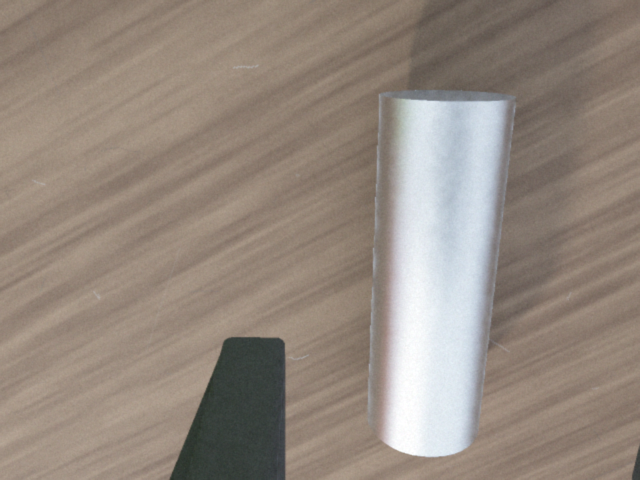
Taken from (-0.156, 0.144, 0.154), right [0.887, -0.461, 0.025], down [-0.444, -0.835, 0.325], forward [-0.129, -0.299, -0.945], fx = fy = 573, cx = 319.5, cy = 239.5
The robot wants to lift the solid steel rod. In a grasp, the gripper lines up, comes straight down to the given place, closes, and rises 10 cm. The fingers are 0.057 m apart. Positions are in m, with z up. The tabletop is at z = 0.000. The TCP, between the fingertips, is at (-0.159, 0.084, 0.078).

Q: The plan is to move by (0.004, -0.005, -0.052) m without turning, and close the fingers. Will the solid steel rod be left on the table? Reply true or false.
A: true

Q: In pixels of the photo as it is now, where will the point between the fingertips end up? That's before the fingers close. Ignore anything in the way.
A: (432, 291)

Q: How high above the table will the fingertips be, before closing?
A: 0.027 m
